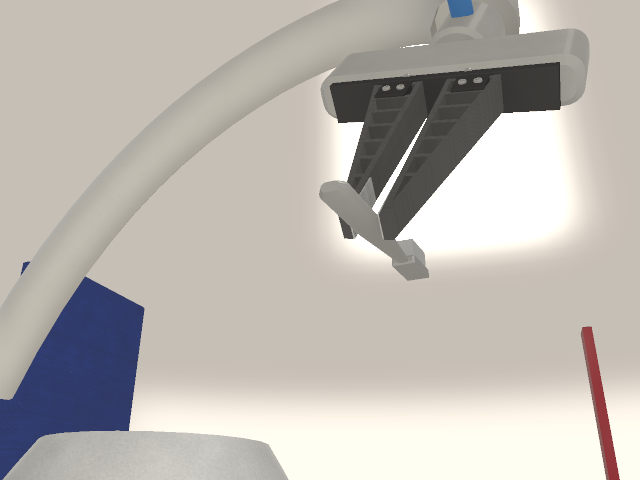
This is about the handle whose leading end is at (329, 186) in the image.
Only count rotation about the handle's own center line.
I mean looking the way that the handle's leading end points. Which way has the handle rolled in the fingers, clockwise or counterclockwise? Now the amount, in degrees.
Clockwise, 11.7°
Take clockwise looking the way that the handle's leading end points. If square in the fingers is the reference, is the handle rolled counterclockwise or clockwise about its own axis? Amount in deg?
Clockwise, 11.7°
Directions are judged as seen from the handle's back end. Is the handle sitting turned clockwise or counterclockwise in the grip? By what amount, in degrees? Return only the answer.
Clockwise, 11.7°
